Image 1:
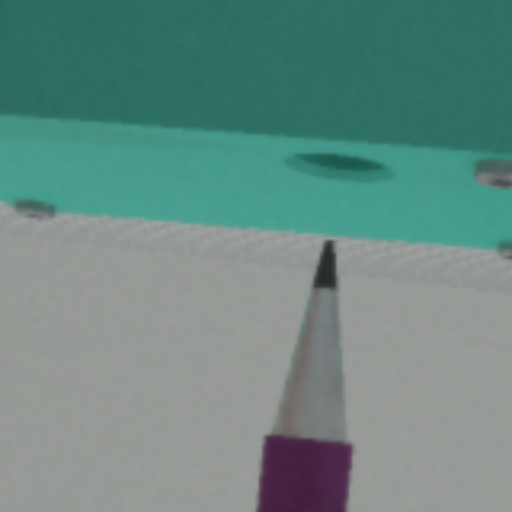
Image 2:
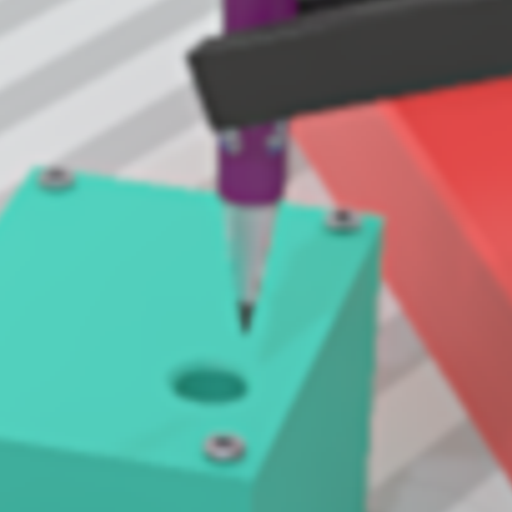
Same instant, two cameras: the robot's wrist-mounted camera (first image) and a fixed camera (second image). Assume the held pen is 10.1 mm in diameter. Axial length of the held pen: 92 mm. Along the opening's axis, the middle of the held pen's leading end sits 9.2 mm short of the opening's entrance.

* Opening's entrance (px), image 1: [340, 168]
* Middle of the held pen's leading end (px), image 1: [329, 240]
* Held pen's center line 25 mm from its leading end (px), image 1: [306, 463]
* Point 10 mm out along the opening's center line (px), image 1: [331, 254]
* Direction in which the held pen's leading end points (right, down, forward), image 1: [0.11, -0.99, -0.03]
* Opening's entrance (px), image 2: [211, 381]
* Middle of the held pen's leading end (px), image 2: [245, 332]
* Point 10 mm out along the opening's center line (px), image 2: [213, 320]
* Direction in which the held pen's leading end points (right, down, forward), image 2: [-0.02, 0.86, 0.51]
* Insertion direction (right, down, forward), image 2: [-0.02, 0.86, 0.51]
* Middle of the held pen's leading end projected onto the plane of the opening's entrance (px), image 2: [242, 388]
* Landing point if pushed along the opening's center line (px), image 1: [338, 157]
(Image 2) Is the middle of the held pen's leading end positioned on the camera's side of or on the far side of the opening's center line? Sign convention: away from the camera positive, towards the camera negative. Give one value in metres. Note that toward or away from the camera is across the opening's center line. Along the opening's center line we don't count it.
-0.0018
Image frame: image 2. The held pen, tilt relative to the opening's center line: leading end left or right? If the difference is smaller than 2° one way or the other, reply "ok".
ok
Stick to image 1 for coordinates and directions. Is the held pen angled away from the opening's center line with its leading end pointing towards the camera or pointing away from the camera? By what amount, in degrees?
0°
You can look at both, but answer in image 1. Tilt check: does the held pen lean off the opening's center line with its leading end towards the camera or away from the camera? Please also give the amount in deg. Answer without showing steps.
0°
